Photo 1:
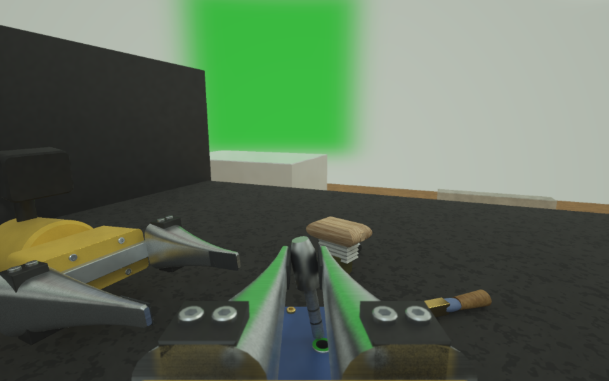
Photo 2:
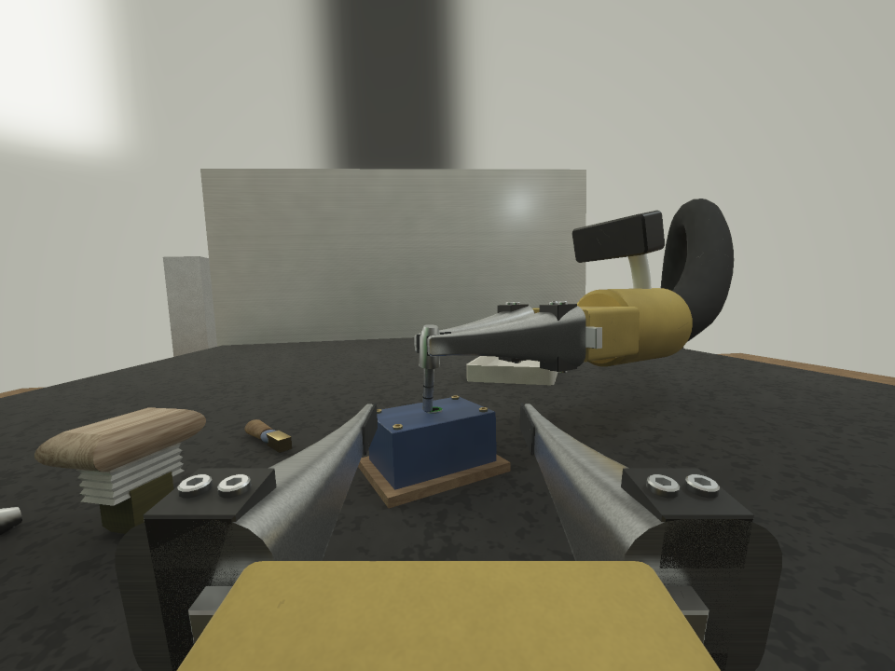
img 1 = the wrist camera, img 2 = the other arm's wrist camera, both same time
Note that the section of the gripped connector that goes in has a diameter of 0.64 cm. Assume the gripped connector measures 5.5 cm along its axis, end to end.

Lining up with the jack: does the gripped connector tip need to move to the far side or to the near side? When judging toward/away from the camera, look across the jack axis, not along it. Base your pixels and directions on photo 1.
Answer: near side
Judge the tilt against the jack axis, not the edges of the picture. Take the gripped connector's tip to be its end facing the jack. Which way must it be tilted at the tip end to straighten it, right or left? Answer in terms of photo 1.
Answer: left
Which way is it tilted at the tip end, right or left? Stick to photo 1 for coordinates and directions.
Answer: right
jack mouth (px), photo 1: (322, 344)
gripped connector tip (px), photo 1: (318, 336)
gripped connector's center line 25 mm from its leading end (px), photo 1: (310, 293)
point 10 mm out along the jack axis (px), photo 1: (322, 326)
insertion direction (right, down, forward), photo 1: [0.00, 0.98, 0.20]
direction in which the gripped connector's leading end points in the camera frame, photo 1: [0.18, 0.96, 0.20]
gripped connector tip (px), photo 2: (427, 410)
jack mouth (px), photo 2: (434, 409)
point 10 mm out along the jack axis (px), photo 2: (433, 394)
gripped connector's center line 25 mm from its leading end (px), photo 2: (428, 373)
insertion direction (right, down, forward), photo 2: [0.03, 0.99, 0.10]
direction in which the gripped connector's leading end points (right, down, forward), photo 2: [-0.05, 0.96, 0.26]
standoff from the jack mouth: 0.5 mm
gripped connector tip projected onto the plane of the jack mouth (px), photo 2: (427, 411)
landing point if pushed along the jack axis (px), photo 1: (318, 337)
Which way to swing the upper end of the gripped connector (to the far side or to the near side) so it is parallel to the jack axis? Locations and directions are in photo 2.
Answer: far side
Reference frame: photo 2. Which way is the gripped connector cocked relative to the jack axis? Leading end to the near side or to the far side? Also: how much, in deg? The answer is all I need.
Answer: 9.5 degrees to the far side
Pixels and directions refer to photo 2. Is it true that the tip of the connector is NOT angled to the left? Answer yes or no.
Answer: no
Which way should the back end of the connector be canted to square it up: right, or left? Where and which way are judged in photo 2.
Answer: It should be canted left.
